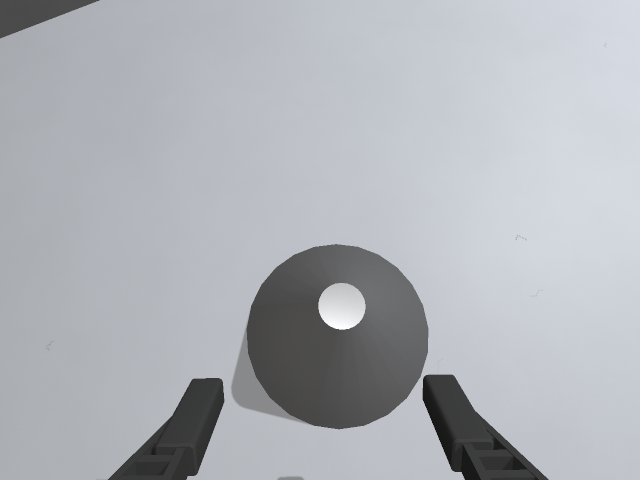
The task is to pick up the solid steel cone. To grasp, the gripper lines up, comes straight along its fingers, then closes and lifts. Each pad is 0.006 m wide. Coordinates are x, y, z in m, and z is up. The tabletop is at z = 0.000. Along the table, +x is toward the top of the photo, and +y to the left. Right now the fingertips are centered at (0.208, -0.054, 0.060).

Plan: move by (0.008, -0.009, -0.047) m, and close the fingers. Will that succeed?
No

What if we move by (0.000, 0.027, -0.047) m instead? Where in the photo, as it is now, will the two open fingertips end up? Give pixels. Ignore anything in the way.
(184, 393) and (329, 390)

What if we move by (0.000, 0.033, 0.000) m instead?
(113, 390) and (311, 387)

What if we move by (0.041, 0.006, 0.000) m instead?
(217, 260) and (393, 257)

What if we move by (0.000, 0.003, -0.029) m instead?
(233, 392) and (394, 389)
